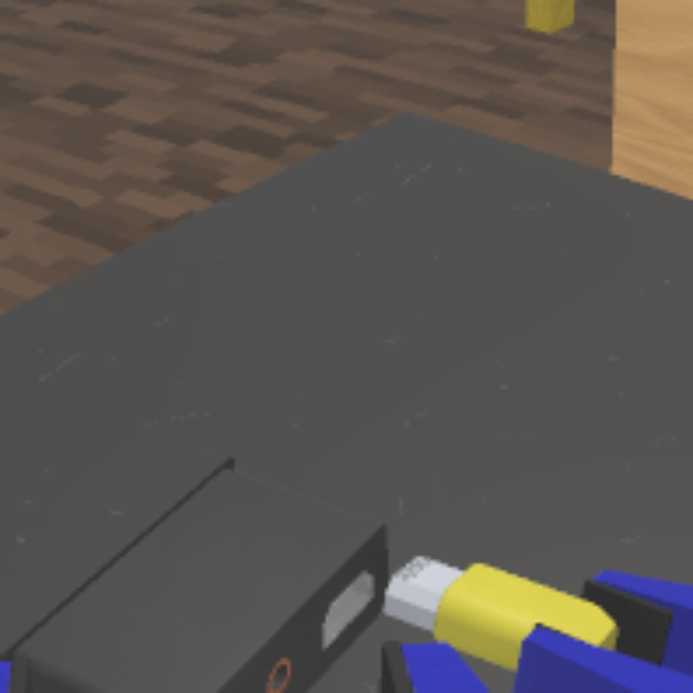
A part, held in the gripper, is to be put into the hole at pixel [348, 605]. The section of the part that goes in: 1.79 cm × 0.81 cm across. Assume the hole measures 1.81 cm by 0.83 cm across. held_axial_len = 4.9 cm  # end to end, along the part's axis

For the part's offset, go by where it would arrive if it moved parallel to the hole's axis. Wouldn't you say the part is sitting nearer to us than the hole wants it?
No
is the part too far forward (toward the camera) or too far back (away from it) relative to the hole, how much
too far back, 9 mm
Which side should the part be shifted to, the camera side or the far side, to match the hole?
The camera side, 9 mm.
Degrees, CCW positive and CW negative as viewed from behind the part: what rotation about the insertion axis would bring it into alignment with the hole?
13°
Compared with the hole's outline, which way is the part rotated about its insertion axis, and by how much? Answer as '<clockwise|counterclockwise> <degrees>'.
clockwise 13
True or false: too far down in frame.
False
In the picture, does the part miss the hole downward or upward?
It misses upward in the picture.
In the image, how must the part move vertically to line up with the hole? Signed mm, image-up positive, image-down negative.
-10 mm
